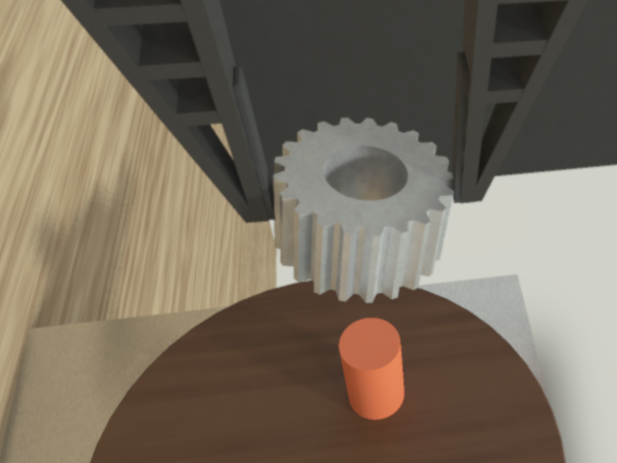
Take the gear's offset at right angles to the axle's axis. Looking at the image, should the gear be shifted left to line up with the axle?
Yes
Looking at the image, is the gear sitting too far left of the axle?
No
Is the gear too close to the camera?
Yes.
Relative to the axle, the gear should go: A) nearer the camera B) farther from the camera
B
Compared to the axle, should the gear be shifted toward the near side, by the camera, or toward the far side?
Toward the far side, 0.8 mm.
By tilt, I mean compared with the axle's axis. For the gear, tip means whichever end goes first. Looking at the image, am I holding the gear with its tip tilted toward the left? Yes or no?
Yes
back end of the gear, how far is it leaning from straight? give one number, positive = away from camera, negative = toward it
+4.7°
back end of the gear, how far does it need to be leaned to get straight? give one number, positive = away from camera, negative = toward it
-4.7°
